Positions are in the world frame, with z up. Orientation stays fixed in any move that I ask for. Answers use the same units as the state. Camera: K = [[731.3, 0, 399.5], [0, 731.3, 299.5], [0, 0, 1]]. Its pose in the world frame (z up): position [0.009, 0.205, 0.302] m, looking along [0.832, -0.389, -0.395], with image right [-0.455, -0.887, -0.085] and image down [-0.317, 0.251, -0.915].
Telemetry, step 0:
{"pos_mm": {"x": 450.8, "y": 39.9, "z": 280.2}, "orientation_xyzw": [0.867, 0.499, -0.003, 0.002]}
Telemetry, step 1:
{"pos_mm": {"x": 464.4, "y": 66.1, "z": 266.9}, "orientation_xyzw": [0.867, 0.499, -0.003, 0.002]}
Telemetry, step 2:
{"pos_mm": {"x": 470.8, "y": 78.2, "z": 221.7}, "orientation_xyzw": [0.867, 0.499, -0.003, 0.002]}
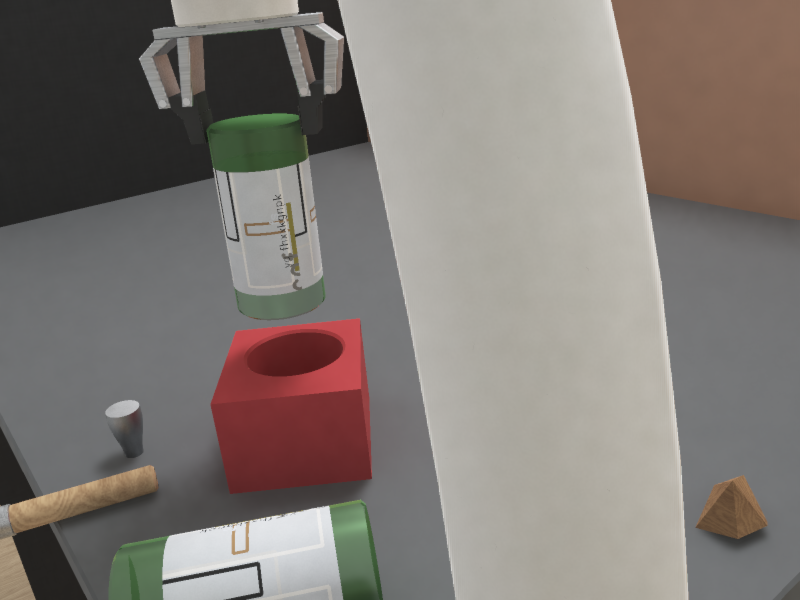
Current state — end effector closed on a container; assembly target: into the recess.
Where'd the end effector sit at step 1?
{"x": 464.4, "y": 66.1, "z": 266.9}
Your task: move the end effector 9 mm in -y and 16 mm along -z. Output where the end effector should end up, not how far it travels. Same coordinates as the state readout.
{"x": 470.8, "y": 69.2, "z": 205.7}
